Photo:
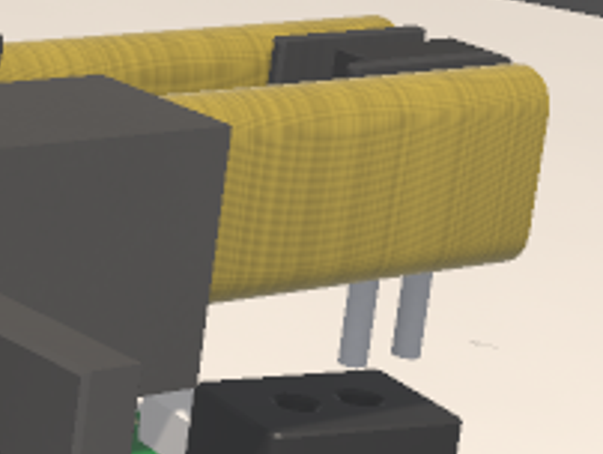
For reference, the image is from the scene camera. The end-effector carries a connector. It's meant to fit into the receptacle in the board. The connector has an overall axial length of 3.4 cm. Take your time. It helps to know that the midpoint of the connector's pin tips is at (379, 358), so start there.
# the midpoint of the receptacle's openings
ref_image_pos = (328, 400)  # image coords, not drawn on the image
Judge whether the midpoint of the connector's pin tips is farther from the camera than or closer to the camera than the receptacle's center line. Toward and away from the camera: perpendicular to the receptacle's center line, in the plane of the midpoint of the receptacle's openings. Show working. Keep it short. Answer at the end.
Tip at (379, 358), receptacle at (328, 400)
Gap along the axis ≈ 4.5 mm
Pushed straight in, it lands at (373, 398)
Its miss has a component of 8.8 px farther from the camera
Scale that way ≈ 2.97 px/mm
Offset = 8.8 / 2.97 = 3.0 mm
Answer: farther
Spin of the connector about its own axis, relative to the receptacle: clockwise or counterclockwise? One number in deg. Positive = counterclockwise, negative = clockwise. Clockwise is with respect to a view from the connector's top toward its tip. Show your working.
Across its tip, its midline runs from (369, 354) to (388, 363)
Matched to the receptacle, that would run from (371, 354) to (387, 363)
So it's rolled about 10° counterclockwise
Answer: +10
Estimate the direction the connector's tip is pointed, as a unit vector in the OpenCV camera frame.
[-0.10, 0.96, 0.28]
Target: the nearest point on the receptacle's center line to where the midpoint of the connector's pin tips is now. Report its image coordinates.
(334, 360)
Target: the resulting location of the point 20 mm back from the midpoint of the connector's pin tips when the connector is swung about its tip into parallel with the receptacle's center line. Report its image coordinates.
(406, 179)
